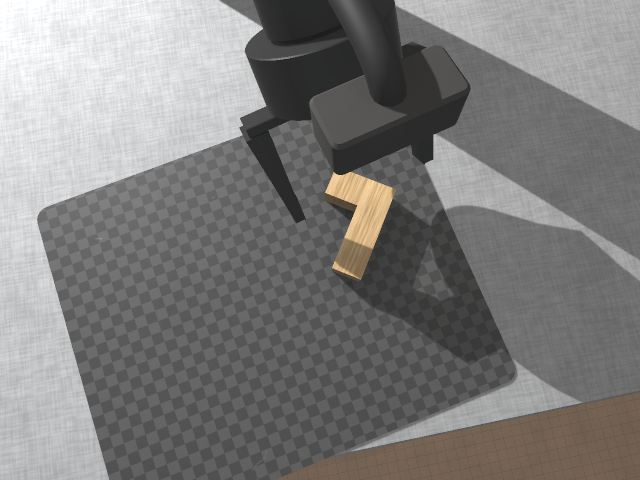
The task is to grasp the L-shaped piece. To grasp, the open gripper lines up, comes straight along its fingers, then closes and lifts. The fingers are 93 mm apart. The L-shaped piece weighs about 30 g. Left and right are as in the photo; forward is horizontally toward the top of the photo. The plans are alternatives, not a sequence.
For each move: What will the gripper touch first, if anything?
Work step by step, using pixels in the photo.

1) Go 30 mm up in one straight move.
Path of the gripper's tip: (361, 186) to (365, 172)
Height above the table: 37 mm to 67 mm
Nothing is in the way.
Answer: Nothing

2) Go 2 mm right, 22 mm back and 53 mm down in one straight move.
Path of the gripper's tip: (361, 186) to (358, 230)
Height above the table: 37 mm to -16 mm
After 35 mm, a finger hits the table at (302, 234).
Answer: The table
